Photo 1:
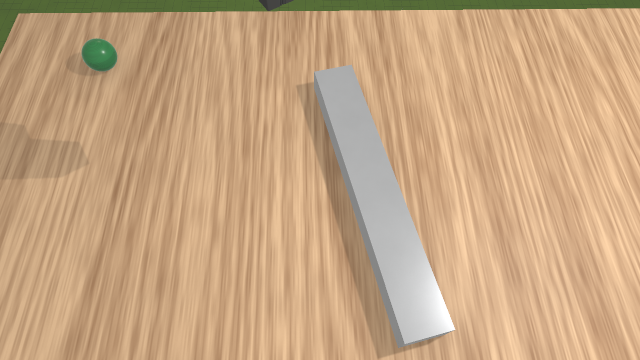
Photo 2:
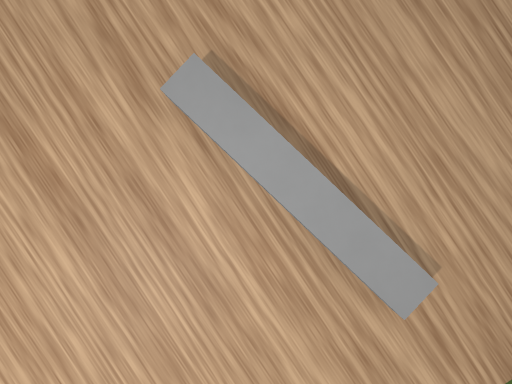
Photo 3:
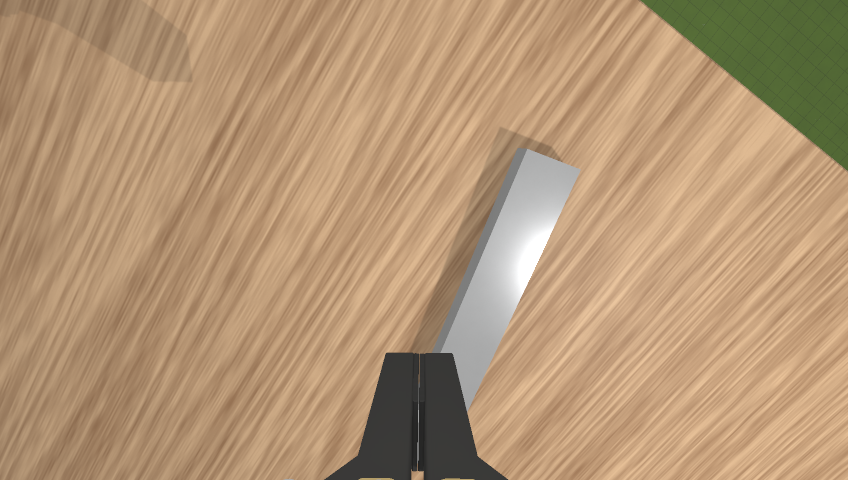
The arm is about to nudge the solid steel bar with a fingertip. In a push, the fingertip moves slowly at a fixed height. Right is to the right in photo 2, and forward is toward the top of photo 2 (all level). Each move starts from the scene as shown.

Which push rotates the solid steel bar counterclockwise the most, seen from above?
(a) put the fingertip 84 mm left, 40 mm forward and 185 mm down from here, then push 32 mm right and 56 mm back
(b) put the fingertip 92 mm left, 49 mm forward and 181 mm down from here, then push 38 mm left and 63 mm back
(b)

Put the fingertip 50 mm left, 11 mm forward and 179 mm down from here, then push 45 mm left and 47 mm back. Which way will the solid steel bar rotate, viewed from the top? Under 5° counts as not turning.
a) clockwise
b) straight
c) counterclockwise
a

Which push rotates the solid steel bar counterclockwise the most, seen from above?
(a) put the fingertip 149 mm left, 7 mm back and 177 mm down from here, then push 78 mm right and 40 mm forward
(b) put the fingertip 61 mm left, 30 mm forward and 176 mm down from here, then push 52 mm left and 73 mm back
(b)

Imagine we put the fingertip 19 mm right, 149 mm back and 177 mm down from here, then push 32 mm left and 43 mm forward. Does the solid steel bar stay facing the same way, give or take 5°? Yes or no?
Yes

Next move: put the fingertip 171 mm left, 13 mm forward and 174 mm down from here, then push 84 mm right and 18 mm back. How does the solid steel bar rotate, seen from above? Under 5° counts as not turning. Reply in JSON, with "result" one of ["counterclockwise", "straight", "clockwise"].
{"result": "clockwise"}

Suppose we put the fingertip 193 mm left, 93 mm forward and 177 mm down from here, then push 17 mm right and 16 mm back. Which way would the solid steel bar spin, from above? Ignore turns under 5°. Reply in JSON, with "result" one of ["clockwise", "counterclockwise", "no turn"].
{"result": "no turn"}
